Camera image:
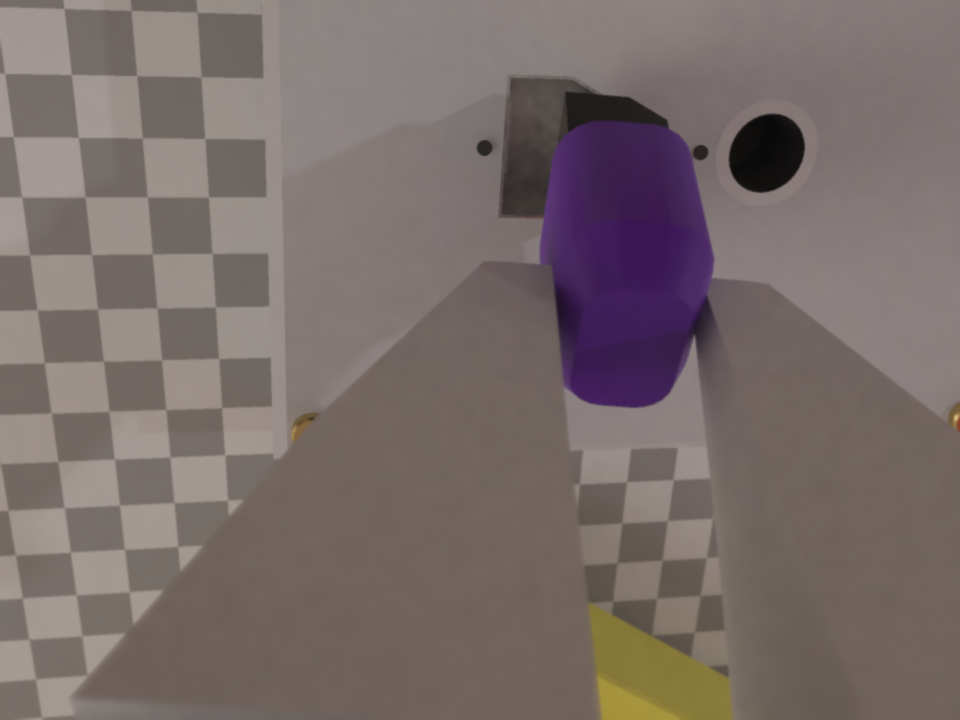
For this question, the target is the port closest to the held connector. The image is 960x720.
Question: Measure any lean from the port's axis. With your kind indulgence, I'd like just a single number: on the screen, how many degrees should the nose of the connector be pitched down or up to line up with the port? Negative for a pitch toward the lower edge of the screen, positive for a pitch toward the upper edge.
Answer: -19°
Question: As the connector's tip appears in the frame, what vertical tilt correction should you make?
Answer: Tip tilted down
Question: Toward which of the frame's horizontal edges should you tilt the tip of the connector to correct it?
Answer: Toward the bottom edge
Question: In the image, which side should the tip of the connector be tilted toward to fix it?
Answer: Left
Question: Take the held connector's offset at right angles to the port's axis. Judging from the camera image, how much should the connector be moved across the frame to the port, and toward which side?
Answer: 5.4 mm toward the left
